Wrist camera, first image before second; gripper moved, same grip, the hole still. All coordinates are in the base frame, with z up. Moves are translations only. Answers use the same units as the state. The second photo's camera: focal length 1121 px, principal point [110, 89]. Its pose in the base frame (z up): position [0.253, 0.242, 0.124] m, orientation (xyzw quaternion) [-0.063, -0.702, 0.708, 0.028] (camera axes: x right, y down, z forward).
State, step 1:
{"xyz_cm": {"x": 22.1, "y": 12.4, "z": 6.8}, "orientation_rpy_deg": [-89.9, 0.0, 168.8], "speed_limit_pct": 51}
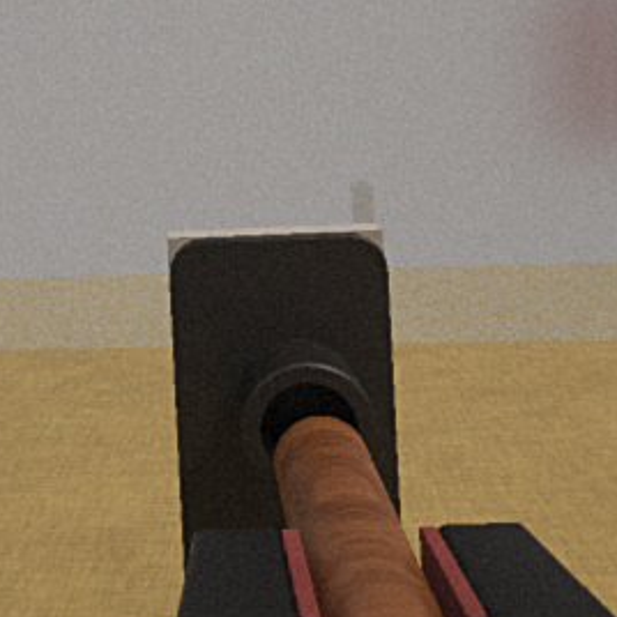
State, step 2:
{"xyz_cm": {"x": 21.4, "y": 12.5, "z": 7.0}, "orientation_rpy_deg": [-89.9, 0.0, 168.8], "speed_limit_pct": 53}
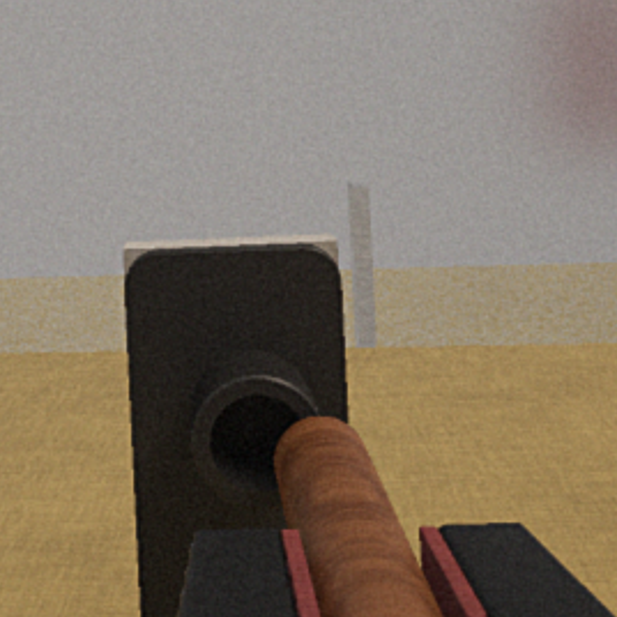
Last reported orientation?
[-89.9, 0.0, 168.8]
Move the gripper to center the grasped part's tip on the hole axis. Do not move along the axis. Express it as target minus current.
{"x": 0.8, "y": -0.2, "z": 0.2}
